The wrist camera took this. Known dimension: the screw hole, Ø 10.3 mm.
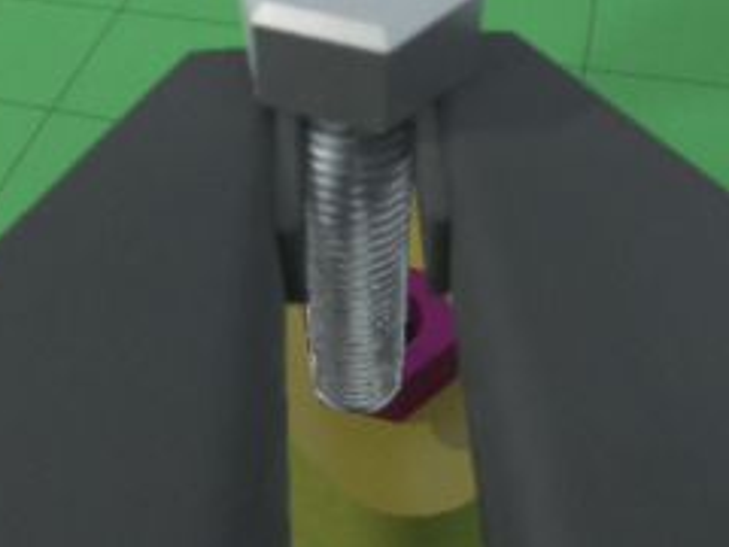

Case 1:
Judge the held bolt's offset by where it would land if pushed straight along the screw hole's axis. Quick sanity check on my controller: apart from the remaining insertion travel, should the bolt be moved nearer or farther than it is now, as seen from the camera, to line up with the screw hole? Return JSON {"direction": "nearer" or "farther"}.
{"direction": "farther"}
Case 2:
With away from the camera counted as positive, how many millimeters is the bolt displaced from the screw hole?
-8.6 mm
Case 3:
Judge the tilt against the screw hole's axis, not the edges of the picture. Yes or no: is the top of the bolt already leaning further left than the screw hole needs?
no
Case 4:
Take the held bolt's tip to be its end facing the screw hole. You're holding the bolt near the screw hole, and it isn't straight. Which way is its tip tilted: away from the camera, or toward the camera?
away
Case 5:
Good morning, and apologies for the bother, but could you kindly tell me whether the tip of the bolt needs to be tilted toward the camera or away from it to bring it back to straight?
Toward
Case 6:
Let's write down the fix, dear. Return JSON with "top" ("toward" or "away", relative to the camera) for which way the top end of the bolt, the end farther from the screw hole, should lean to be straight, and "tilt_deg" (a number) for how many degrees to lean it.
{"top": "away", "tilt_deg": 7}
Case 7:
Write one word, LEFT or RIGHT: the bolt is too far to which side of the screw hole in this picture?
LEFT
